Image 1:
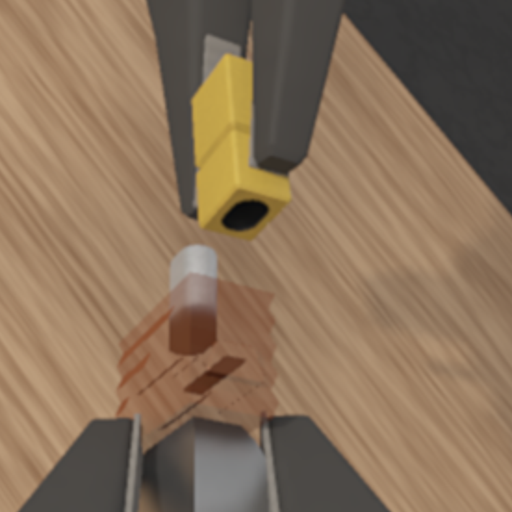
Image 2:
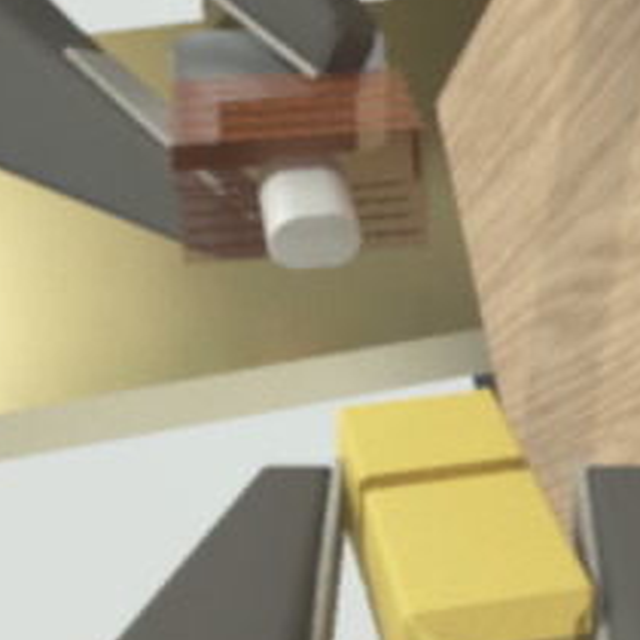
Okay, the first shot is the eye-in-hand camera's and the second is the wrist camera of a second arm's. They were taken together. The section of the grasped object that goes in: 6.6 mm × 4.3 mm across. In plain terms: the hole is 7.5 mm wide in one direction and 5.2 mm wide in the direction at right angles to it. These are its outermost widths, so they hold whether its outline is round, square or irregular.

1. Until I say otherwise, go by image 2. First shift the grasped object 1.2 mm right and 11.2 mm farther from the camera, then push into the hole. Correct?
No. Swing the grasped object's rear end 3° left, pivoting on its tip. Then make that move, and guide it straight in.
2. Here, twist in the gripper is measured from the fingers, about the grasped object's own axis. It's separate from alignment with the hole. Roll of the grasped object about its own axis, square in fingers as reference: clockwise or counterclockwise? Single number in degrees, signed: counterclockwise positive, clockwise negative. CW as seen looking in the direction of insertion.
-28
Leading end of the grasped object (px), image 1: [193, 259]
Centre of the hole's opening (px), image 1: [245, 215]
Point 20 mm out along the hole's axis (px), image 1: [256, 353]
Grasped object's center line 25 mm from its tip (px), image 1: [191, 468]
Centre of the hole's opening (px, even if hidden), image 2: [415, 448]
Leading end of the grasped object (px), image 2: [315, 241]
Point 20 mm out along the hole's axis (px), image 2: [362, 315]
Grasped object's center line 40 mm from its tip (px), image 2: [271, 54]
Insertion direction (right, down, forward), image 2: [0.23, 0.40, -0.89]
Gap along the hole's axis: 12.0 mm
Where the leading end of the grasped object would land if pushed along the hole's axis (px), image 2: [343, 317]
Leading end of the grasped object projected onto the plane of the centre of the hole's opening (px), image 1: [189, 175]
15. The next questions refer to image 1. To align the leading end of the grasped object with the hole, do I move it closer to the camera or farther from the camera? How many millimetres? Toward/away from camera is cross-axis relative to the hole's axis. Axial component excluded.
Farther, 9.2 mm
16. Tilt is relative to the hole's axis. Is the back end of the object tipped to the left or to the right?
left
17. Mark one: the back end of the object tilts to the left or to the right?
left
